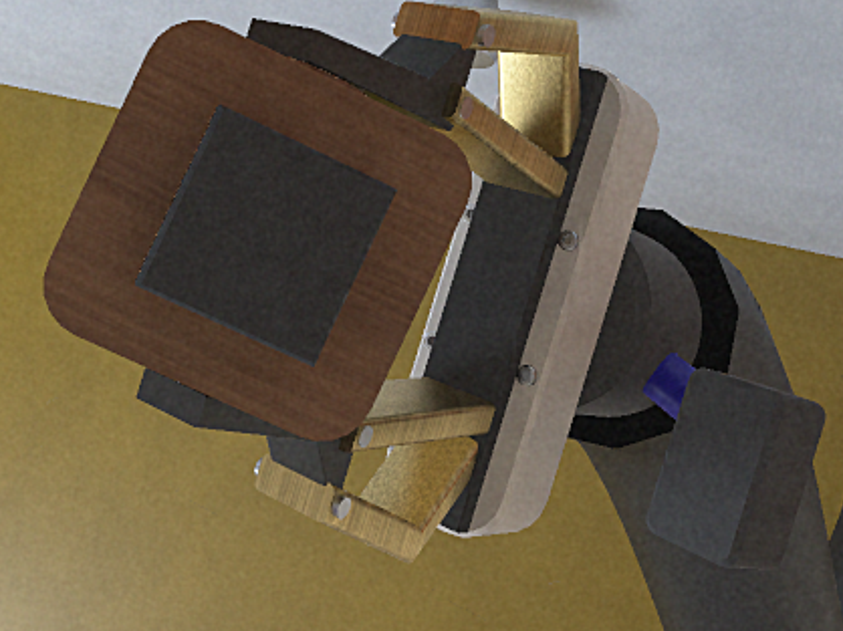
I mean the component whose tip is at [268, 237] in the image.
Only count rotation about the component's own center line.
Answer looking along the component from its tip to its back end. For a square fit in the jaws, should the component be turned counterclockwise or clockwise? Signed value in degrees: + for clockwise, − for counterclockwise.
-8
